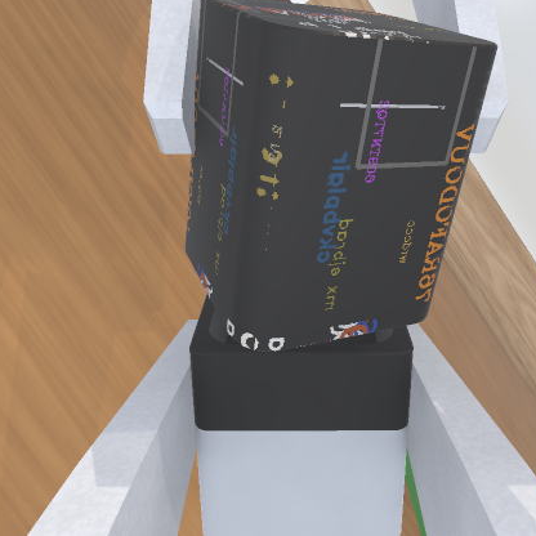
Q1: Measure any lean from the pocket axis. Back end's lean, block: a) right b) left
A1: a
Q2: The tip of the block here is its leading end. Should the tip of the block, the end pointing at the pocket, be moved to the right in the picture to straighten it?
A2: Yes
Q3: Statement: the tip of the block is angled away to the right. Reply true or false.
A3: false
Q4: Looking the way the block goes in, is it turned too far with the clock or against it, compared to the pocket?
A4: Against it
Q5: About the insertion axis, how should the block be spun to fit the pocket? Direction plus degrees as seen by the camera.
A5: CW 26°
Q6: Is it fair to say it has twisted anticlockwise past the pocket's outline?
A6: Yes
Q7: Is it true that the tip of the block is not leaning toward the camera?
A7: Yes
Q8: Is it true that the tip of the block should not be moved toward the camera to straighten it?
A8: No
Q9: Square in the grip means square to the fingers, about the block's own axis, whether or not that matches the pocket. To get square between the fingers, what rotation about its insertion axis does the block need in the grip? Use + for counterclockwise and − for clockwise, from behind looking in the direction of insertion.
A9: -25°
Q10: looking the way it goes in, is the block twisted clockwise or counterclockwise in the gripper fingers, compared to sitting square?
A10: counterclockwise
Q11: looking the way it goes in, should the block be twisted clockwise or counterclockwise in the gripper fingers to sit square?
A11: clockwise
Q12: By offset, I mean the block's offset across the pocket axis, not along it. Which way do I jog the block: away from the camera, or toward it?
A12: away
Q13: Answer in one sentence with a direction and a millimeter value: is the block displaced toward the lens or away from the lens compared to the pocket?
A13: It is displaced 19.9 mm toward the lens.
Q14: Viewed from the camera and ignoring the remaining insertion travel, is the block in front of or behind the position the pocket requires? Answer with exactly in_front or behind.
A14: in_front
